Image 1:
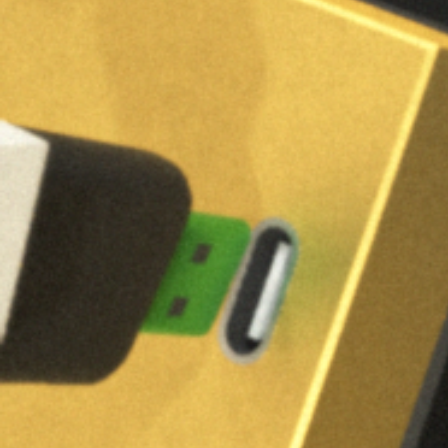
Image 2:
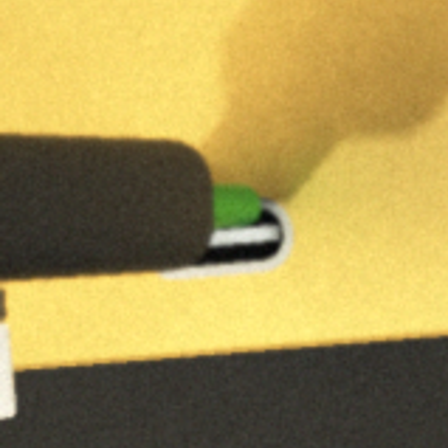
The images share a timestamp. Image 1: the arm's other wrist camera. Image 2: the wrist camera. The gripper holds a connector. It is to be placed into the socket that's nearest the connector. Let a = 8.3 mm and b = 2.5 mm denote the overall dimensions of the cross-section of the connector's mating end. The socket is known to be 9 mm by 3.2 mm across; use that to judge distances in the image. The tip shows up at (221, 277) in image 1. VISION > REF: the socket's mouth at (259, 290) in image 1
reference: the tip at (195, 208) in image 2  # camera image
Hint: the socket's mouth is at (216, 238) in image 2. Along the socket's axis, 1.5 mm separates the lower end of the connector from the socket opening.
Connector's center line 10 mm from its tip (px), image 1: (76, 262)
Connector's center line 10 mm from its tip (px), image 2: (47, 210)
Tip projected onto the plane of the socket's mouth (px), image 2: (216, 206)
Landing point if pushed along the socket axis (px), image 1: (239, 277)
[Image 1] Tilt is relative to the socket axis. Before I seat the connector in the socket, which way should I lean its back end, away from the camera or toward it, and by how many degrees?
Toward the camera, by 1.6 degrees.
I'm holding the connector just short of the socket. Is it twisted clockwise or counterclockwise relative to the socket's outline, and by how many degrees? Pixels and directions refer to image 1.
Clockwise, 1.8 degrees.
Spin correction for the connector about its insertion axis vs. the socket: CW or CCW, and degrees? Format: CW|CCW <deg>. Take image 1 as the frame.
CCW 1.8
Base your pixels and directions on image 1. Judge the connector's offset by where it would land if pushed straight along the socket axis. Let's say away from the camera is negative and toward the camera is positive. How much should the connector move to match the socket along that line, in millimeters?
+1.6 mm
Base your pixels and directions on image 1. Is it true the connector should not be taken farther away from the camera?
Yes
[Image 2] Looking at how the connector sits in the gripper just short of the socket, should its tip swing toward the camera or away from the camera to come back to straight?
Its tip should swing 4.0° toward the camera.
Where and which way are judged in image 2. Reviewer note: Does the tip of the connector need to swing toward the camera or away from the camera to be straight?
The tip needs to swing 4.0° toward the camera.
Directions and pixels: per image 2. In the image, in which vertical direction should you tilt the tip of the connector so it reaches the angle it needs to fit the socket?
Up
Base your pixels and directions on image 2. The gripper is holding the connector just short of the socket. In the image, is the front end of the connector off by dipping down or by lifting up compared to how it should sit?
down
